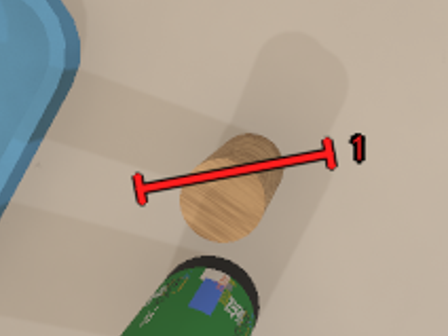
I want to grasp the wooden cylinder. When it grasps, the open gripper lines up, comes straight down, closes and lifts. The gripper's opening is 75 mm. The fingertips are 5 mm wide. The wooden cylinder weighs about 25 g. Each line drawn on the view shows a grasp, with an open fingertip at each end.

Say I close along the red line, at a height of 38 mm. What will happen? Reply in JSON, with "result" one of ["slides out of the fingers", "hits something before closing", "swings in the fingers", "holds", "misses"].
{"result": "holds"}
